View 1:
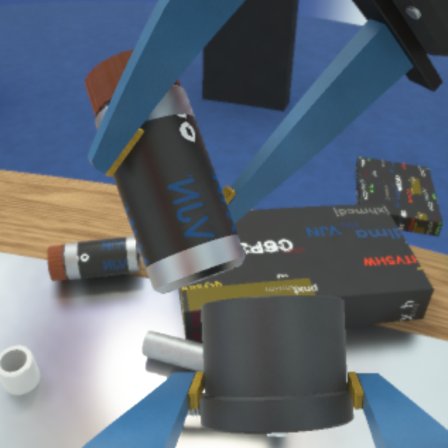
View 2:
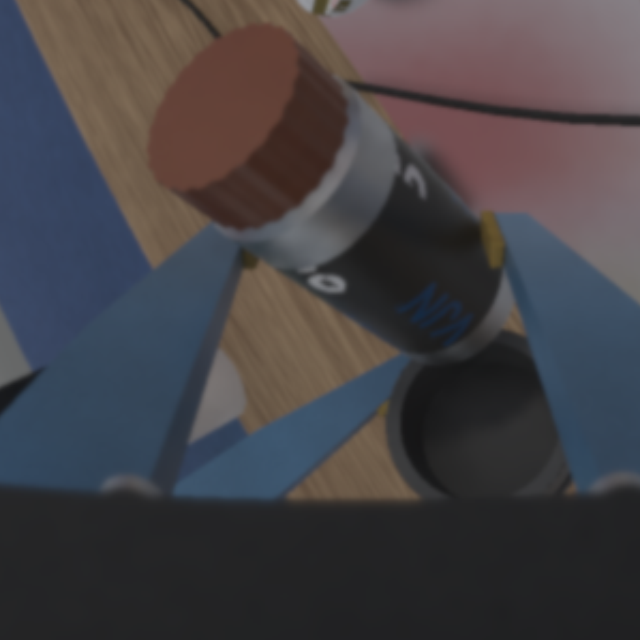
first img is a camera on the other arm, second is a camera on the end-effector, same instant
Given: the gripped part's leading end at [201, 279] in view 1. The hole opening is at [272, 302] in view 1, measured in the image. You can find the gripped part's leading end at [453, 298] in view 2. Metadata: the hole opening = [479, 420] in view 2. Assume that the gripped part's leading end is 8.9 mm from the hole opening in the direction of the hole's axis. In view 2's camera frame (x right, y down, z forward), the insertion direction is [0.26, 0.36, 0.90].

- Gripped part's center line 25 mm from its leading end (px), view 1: [173, 201]
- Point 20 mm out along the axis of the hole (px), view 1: [269, 231]
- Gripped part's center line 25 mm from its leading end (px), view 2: [388, 244]
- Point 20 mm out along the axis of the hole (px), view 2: [463, 405]
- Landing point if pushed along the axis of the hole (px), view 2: [460, 310]
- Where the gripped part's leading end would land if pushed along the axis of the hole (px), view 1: [202, 309]
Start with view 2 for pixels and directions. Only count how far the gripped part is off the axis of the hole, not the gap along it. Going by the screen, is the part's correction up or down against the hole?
The correction is down on the screen.
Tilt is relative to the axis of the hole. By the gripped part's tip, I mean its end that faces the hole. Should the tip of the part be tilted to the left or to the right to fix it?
The tip should be tilted to the left.
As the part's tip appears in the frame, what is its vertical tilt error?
Tip tilted down
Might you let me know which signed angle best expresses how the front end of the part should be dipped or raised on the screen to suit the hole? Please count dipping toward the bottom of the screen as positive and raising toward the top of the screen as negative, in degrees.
-9°
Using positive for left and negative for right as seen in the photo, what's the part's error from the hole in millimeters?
+3.1 mm
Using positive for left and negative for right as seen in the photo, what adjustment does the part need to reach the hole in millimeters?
-3.1 mm
